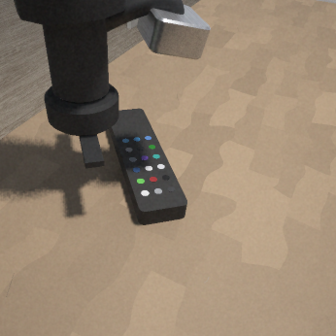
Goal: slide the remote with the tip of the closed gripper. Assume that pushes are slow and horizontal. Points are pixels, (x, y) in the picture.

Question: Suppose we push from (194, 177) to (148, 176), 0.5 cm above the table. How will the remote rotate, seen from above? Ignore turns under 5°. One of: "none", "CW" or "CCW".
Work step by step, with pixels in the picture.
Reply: In the picture, it goes mostly left.
The center of mass is at (141, 157).
The push's line passes below the center of mass.
Pushing left, below the center of mass, turns it clockwise.
Answer: CW
